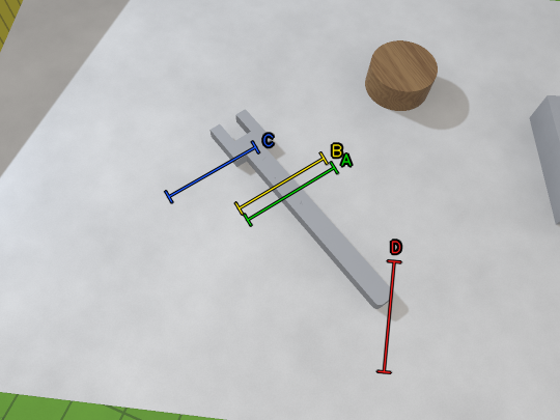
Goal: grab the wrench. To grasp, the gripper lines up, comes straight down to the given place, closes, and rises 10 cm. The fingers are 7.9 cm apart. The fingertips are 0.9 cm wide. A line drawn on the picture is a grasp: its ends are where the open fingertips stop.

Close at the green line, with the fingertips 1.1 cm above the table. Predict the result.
The fingers miss it, and close on air.
